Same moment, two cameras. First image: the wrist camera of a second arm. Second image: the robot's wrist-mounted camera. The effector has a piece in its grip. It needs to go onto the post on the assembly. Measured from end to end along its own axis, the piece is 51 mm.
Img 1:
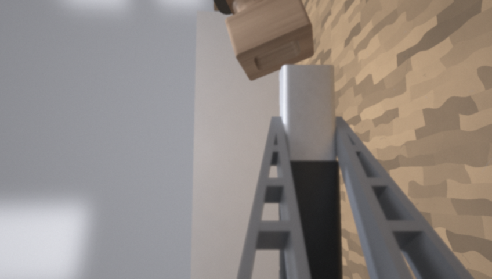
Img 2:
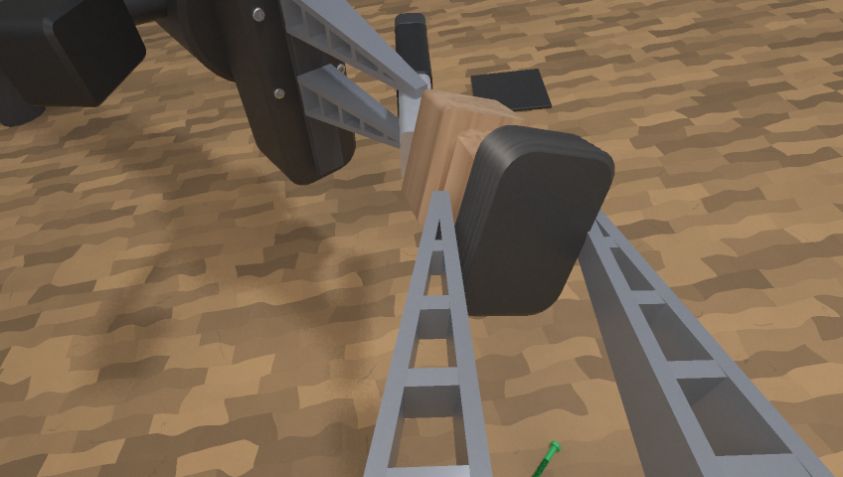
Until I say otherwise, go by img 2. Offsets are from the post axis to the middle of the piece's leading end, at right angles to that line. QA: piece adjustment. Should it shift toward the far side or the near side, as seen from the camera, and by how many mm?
Far side, 9 mm
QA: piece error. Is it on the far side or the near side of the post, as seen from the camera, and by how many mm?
Near side, 9 mm
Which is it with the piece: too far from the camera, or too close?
Too close to the camera, 9 mm.
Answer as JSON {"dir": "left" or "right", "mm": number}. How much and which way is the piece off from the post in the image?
{"dir": "right", "mm": 9}
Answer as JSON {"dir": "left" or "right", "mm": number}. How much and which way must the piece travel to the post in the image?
{"dir": "left", "mm": 9}
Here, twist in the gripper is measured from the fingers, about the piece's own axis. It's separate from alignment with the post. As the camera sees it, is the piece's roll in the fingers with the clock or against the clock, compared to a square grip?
with the clock
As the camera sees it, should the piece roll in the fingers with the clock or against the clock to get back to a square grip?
against the clock
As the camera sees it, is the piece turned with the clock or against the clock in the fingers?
with
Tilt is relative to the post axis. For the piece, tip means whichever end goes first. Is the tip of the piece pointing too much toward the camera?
No
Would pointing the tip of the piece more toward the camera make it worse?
No
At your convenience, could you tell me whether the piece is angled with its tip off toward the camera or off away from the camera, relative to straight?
Away
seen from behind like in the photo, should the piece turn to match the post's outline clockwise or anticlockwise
anticlockwise
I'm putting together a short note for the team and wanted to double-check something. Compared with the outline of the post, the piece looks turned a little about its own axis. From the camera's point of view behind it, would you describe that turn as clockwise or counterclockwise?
Clockwise
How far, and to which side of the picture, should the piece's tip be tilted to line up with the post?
15° to the right
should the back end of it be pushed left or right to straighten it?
left
